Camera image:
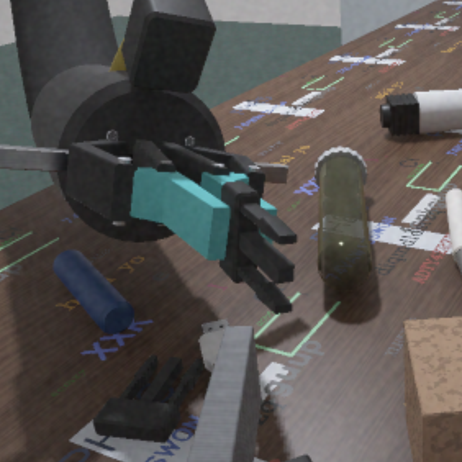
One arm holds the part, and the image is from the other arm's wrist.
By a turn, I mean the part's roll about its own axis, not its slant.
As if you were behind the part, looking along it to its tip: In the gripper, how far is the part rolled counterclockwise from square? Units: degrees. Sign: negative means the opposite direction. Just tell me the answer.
-6
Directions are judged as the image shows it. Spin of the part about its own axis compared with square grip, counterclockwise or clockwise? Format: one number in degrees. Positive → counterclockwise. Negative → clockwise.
6
